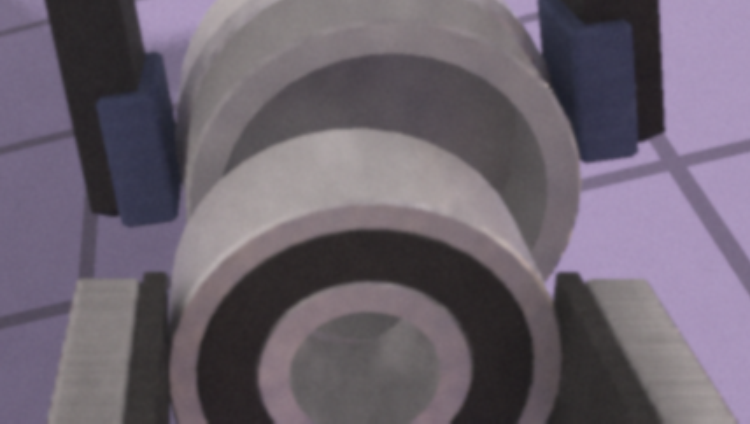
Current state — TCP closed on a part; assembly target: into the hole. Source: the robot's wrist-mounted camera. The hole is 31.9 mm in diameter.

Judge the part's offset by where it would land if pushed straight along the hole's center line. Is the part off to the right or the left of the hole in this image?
The left
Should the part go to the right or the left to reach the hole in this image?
The right
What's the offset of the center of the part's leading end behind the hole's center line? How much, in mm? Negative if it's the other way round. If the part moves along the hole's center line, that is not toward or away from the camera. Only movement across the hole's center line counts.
0.2
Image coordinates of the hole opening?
(383, 204)
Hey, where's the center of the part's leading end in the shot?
(348, 287)
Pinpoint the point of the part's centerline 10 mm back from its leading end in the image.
(362, 361)
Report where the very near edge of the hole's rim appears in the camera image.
(350, 58)
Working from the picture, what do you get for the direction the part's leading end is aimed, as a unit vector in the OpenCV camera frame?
[0.00, -0.34, 0.94]
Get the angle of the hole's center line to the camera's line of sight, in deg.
31.6
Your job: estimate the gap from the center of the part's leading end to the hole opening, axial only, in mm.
11.8
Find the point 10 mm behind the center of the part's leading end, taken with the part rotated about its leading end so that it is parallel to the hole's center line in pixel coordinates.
(362, 362)
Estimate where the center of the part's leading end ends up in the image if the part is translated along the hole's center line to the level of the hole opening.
(334, 216)
